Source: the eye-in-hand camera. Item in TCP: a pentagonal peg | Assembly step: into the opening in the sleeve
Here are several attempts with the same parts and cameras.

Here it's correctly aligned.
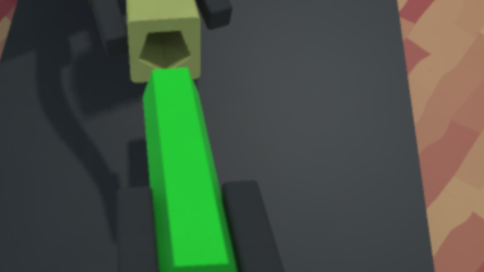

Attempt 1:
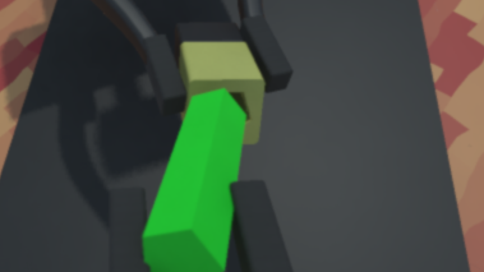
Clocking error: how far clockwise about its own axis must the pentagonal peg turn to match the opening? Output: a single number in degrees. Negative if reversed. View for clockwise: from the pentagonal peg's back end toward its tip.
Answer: +23.5
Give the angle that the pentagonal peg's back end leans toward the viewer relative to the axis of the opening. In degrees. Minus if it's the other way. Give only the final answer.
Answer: +11.7
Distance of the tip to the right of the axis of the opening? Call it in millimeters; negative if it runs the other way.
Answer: -2.6
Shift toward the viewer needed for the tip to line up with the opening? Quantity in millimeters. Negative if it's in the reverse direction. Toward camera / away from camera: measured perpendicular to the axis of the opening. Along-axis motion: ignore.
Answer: -6.2

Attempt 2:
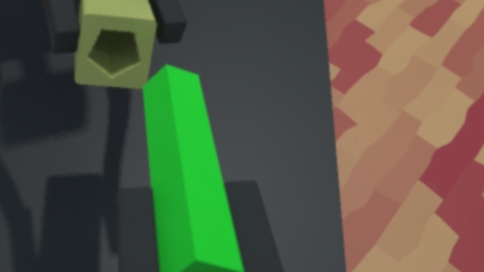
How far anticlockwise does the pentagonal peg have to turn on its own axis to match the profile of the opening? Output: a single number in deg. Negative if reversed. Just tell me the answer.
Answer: +14.4
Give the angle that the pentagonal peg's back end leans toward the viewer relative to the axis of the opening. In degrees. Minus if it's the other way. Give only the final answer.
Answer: -8.1
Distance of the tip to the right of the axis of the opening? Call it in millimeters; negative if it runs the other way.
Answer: +15.1
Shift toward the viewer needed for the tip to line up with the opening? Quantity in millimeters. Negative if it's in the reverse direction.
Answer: +9.2

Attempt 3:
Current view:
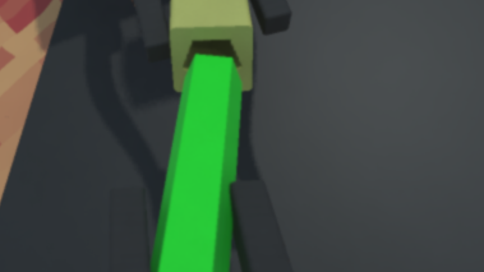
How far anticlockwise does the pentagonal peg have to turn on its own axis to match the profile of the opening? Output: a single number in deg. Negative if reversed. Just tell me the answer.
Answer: +2.6
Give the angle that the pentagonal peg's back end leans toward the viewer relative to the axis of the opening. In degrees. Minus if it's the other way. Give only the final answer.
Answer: -3.8
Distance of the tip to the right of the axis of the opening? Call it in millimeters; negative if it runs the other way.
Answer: +0.2
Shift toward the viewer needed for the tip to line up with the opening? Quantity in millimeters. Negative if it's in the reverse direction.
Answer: +2.2

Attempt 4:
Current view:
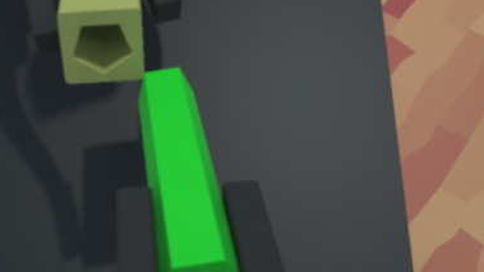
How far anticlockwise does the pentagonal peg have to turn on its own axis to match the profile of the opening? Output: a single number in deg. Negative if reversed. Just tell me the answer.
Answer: -5.8
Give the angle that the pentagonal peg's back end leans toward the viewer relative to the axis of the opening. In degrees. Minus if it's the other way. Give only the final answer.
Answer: +0.5
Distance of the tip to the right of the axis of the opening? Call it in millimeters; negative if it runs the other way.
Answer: +18.4
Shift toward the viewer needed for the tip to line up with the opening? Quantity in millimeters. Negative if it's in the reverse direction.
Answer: +16.9

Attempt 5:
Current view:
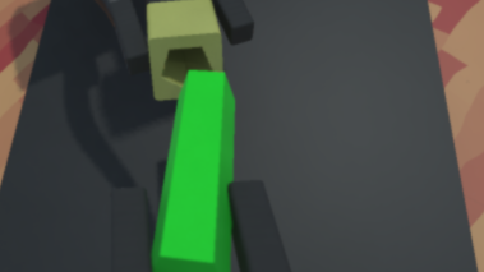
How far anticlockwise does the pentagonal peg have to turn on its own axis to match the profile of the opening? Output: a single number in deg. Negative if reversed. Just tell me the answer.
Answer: +3.1
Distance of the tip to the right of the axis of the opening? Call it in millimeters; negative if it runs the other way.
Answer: +5.0
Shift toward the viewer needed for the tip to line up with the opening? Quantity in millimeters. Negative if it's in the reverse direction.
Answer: -2.4
